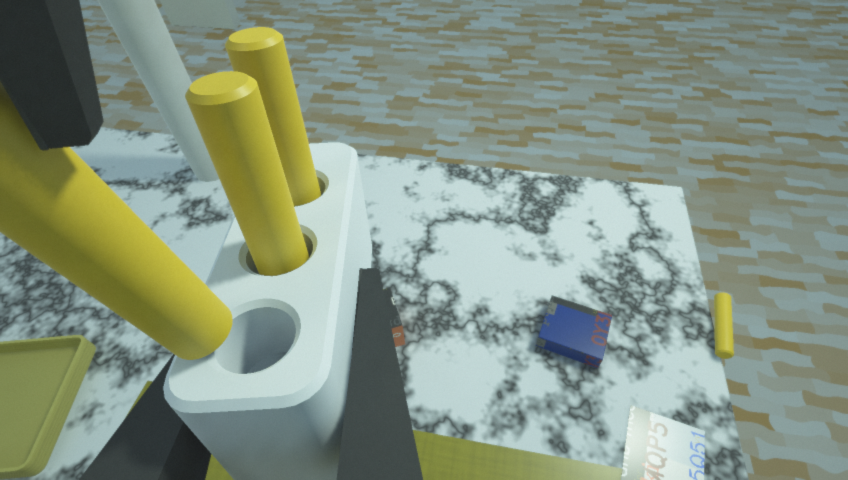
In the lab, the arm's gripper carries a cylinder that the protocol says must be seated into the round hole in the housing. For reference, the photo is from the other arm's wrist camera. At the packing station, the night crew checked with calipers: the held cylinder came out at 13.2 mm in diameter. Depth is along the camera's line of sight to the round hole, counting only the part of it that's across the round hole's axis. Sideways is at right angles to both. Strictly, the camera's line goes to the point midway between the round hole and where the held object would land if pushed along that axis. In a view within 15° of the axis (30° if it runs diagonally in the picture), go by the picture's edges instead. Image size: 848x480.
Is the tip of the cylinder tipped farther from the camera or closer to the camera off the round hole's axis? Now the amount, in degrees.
farther, 5 degrees
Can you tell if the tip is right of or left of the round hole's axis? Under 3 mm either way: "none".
left
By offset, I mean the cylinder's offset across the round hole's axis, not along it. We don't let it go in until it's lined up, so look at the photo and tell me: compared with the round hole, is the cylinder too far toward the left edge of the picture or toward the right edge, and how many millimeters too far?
Toward the left edge, 7.9 mm
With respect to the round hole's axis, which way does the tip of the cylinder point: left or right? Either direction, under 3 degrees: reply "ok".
right
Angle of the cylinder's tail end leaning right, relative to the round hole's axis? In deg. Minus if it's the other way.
-10
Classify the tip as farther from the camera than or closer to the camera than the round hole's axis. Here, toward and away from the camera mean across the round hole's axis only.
farther
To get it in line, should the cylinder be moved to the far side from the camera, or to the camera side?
To the camera side, 6.2 mm.
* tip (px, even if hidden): [204, 332]
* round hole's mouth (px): [253, 334]
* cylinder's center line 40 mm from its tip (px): [56, 206]
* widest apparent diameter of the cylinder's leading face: 56 px
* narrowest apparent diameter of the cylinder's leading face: 39 px
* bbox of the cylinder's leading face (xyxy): [179, 309, 229, 356]
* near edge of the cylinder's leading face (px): [214, 349]
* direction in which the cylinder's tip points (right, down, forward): [0.13, 0.60, 0.79]
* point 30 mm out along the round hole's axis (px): [200, 227]
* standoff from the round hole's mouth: 1.2 mm
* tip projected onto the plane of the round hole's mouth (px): [206, 335]
